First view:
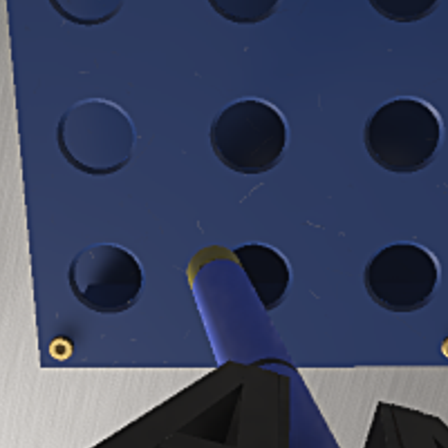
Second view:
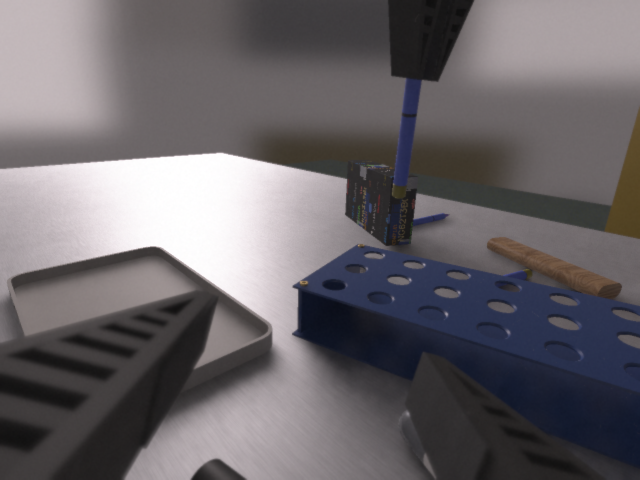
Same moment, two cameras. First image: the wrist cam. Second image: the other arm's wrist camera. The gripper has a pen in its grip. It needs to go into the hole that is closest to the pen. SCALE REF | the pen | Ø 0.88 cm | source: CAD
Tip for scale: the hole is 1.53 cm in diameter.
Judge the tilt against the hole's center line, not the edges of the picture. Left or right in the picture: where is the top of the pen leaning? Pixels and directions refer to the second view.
Right

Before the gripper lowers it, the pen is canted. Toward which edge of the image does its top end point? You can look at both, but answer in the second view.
Right

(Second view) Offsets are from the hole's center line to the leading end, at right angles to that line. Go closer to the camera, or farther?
Closer.

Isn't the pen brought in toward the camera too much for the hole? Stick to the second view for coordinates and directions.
No

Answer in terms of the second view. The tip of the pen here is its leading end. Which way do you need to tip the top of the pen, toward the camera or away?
away
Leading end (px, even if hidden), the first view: x=213, y=269
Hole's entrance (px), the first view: x=250, y=135
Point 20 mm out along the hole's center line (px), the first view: x=242, y=163
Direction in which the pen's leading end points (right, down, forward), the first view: [-0.21, -0.16, 0.96]
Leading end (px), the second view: x=398, y=196
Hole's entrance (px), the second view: x=398, y=279
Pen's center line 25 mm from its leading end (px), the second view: x=403, y=160
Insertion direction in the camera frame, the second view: [-0.03, 0.95, 0.32]
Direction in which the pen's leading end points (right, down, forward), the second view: [0.00, 0.83, 0.55]
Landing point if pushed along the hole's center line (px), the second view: x=390, y=276
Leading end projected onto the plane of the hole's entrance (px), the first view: x=242, y=165
